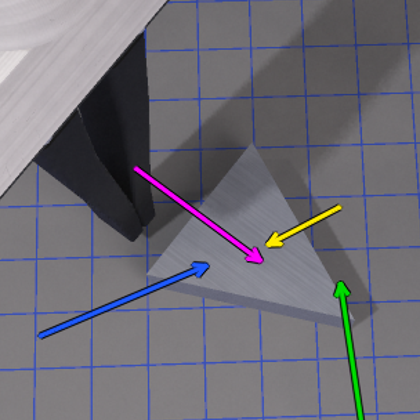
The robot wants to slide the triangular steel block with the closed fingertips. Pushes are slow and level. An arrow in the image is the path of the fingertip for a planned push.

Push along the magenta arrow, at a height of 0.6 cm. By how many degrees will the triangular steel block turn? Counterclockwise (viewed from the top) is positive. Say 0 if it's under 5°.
0
